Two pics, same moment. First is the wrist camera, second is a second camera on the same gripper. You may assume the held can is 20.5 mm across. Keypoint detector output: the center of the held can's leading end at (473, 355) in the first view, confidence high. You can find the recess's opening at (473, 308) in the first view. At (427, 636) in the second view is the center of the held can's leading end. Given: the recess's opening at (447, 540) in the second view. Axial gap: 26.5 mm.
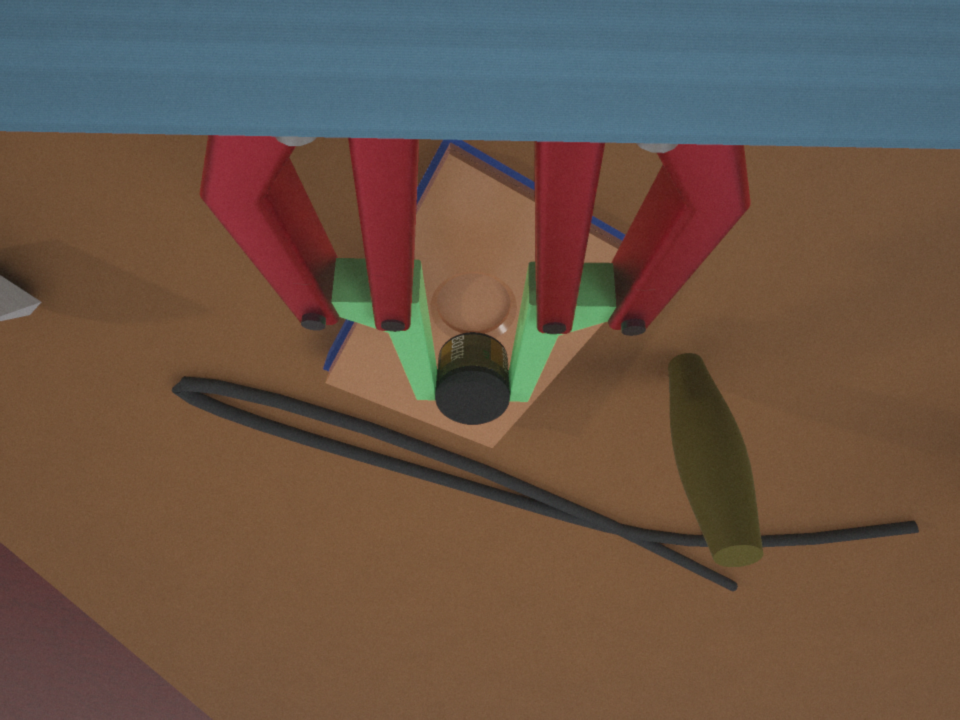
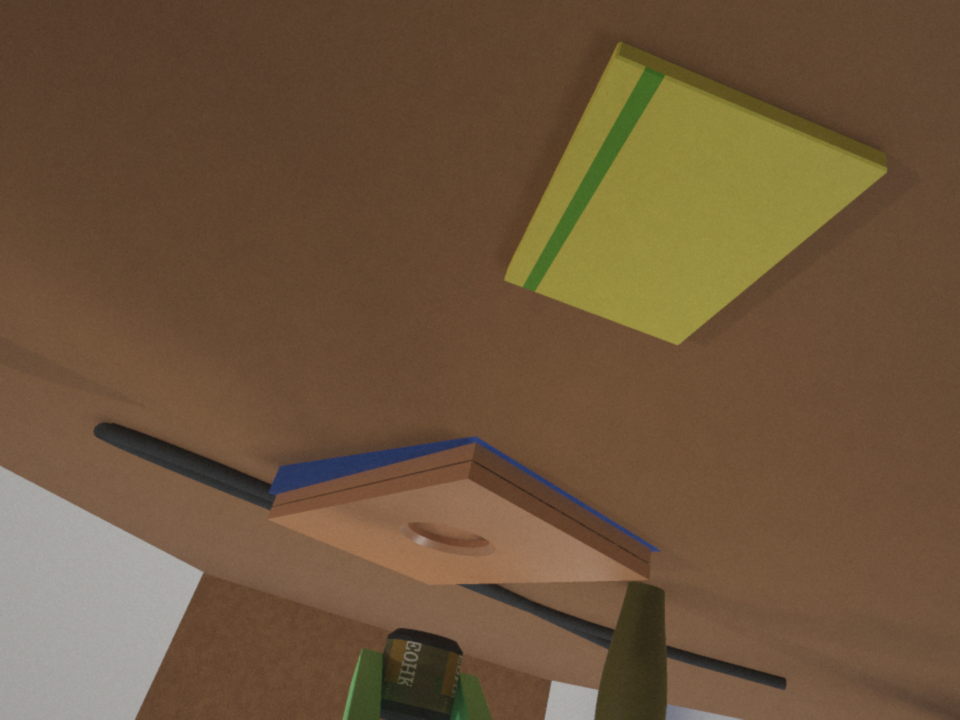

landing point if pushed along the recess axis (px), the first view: (474, 304)
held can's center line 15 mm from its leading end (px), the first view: (472, 389)
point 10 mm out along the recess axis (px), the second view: (439, 574)
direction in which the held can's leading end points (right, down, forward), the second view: [0.20, -0.84, 0.51]

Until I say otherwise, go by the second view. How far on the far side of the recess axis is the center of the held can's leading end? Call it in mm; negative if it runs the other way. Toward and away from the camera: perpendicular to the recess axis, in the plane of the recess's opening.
-1.7

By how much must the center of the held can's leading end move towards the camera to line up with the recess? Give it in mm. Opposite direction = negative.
-1.7

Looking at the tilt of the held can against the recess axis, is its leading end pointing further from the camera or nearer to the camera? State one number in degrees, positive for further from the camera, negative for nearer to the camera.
-0.3

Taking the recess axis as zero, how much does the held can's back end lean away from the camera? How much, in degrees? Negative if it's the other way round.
0.3
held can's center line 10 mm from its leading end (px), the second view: (417, 677)
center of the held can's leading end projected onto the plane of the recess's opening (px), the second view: (449, 539)
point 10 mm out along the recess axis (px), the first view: (473, 326)
